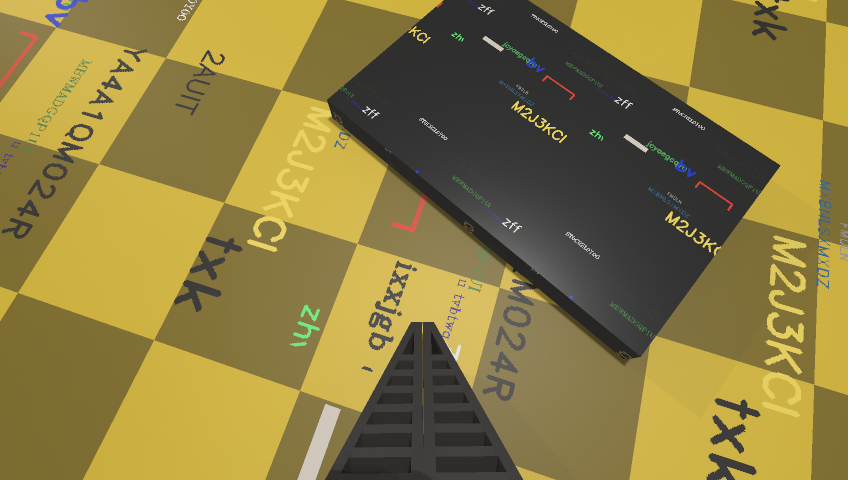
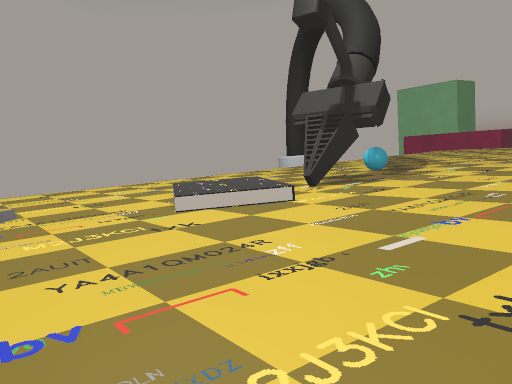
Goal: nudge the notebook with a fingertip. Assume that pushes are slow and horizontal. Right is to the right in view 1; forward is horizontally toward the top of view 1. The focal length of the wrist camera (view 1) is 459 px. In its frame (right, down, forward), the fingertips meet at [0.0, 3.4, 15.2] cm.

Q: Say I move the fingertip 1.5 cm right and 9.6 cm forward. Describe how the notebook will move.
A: It slides, and turns clockwise by about 30° (seen from above).

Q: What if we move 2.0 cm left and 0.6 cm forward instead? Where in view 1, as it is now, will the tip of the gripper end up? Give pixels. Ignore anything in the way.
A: [361, 324]

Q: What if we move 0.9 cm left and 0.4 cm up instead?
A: [395, 340]

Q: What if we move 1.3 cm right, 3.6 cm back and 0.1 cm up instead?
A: [466, 461]

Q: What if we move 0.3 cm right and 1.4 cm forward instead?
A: [432, 299]
